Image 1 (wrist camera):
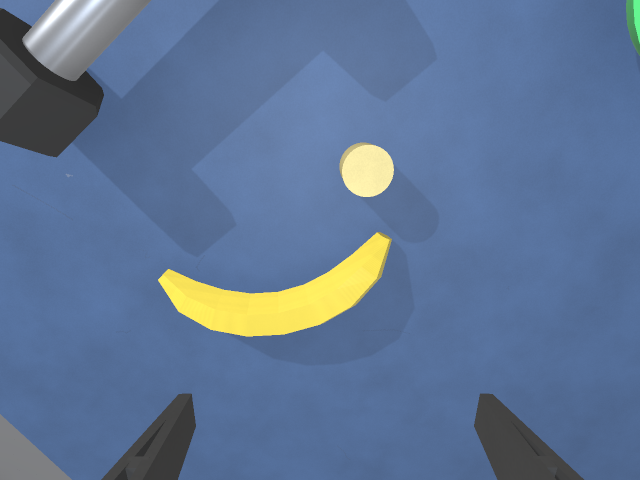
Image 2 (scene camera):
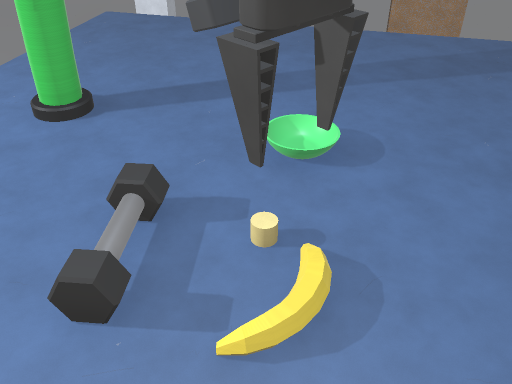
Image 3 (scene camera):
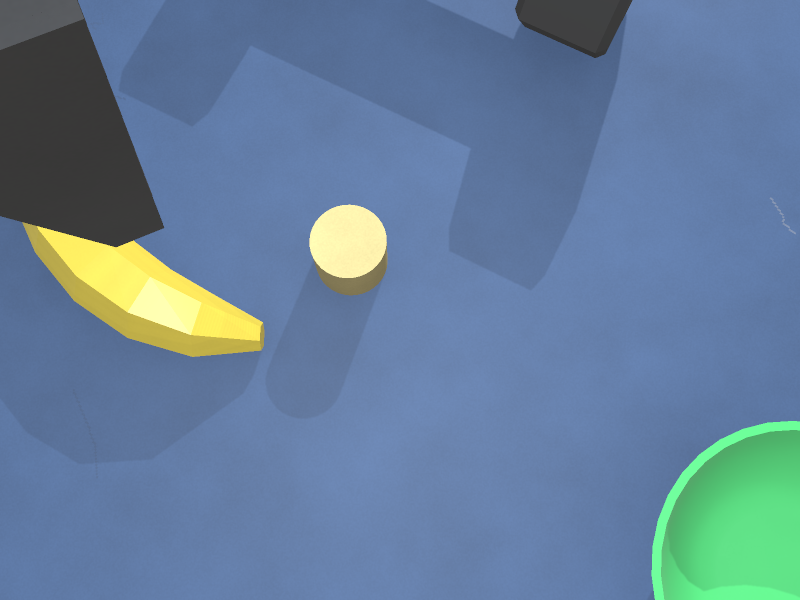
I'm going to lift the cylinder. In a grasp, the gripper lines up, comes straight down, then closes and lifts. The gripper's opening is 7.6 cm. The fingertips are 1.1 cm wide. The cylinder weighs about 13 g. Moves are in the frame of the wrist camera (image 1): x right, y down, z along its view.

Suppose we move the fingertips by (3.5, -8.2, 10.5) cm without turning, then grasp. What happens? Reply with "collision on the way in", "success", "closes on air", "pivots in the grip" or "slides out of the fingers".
success

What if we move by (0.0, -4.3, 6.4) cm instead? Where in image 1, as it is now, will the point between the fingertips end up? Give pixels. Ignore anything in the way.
(329, 244)

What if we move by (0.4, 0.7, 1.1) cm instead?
(347, 416)

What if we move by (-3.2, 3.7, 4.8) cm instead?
(251, 443)

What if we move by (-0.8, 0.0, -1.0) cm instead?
(302, 431)

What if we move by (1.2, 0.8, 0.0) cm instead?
(381, 438)

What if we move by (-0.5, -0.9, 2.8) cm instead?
(317, 344)

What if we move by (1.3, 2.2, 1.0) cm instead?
(379, 469)

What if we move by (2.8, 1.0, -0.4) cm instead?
(444, 456)
